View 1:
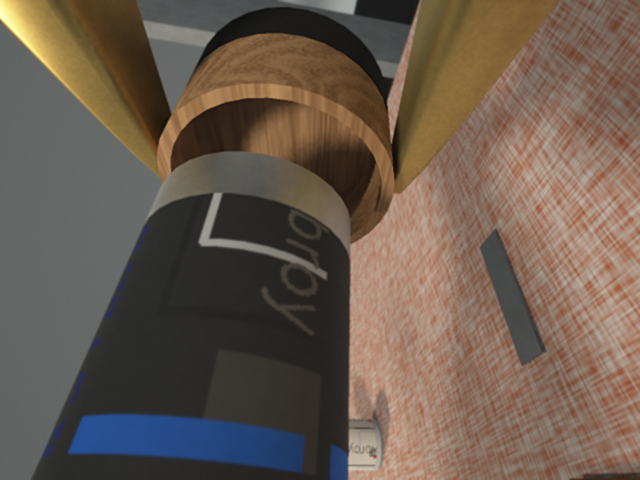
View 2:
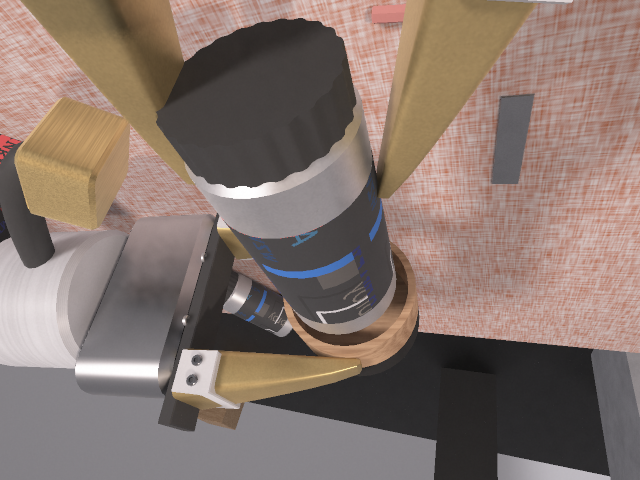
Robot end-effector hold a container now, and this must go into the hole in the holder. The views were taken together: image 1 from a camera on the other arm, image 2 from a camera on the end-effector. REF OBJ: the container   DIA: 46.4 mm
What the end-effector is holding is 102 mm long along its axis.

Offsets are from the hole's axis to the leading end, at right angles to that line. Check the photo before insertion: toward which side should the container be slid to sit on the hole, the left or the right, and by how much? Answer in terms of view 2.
The right, 1 mm
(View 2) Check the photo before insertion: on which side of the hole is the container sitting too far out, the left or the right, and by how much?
The left, 1 mm
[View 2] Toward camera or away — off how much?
3 mm toward the camera.
